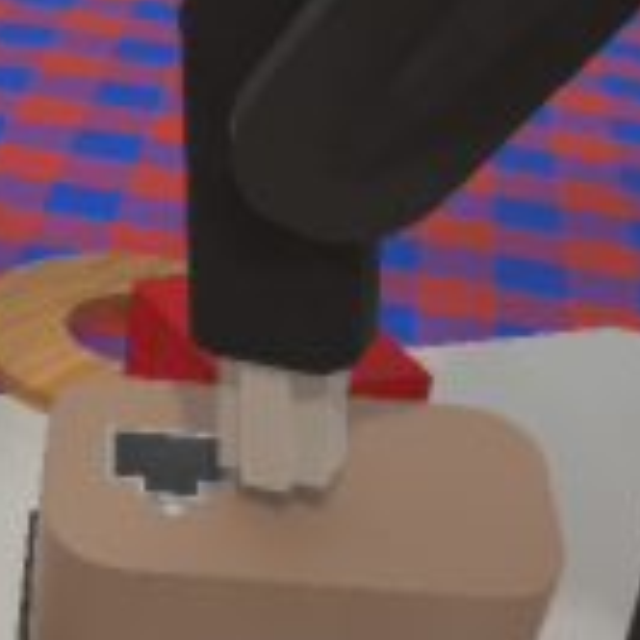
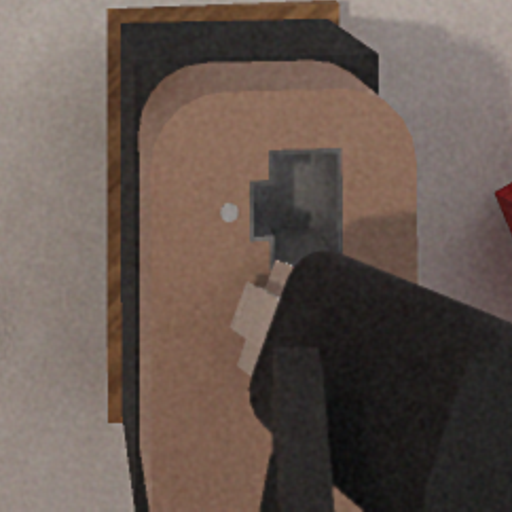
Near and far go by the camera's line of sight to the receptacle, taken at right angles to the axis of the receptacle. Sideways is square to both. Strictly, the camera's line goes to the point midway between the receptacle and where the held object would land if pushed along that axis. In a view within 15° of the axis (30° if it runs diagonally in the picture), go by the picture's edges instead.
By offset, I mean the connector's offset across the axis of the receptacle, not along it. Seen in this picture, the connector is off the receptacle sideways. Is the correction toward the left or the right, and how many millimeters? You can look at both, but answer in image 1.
Toward the left, 12 mm
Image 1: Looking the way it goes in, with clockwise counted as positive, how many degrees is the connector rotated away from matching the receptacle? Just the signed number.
+25
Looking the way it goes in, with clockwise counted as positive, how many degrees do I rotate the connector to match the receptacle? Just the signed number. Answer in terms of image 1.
-25
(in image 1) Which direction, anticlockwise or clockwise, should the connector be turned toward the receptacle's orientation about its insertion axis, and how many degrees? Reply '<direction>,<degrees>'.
anticlockwise,25
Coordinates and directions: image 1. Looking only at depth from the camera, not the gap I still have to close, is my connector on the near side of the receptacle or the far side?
It's on the near side.
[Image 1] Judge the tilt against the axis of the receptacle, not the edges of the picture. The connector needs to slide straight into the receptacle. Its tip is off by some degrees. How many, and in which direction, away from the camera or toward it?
7 degrees, toward the camera.
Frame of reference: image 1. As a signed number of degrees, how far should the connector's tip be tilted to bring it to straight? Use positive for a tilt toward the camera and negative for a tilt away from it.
-7°
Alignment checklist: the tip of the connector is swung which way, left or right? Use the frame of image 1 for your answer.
right
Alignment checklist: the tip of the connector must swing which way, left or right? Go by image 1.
left
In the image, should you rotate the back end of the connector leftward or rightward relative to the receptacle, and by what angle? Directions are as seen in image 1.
Rightward, 9°
